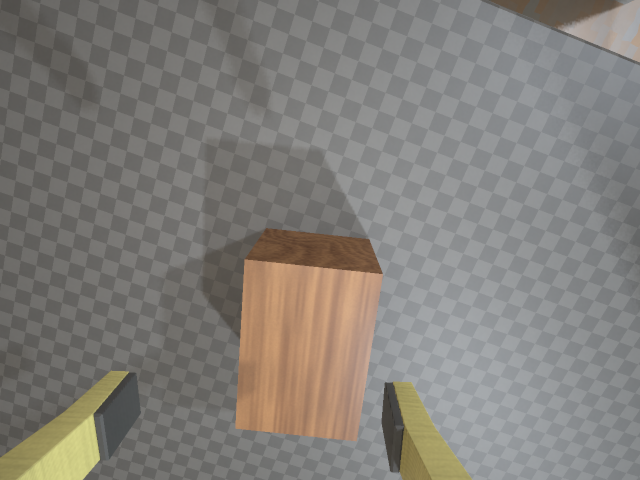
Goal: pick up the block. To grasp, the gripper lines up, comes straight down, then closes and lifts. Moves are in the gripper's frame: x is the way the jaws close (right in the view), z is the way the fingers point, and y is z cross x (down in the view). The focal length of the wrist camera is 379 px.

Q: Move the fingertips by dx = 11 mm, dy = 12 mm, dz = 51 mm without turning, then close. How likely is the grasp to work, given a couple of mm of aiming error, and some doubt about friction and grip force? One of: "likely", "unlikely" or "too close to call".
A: too close to call

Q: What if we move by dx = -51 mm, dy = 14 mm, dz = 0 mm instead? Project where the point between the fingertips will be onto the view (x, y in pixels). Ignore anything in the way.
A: [88, 431]

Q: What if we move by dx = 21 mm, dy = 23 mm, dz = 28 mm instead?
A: [330, 402]

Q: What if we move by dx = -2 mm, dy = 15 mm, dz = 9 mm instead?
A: [258, 418]

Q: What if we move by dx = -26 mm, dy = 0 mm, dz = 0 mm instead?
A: [169, 393]

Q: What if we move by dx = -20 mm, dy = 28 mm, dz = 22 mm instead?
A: [216, 419]

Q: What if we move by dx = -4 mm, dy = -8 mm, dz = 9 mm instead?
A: [252, 353]

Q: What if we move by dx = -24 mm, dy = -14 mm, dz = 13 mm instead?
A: [189, 329]

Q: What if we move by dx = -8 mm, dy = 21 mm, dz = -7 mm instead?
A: [230, 477]
